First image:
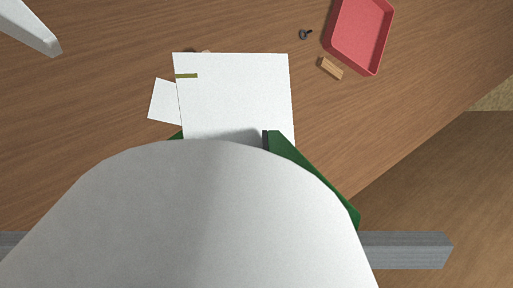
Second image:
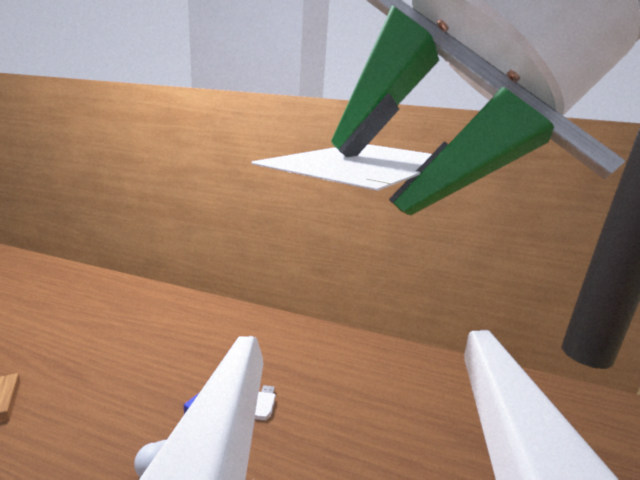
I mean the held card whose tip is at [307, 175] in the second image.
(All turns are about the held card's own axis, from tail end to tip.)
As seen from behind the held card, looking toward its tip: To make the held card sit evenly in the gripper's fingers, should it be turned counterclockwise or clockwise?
Counterclockwise

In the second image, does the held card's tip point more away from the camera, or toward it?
Toward

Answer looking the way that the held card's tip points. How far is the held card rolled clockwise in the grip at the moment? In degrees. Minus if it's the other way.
30

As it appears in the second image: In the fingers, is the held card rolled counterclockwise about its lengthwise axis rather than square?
Yes

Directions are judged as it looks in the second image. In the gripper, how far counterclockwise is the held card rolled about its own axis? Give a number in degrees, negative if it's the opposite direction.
30
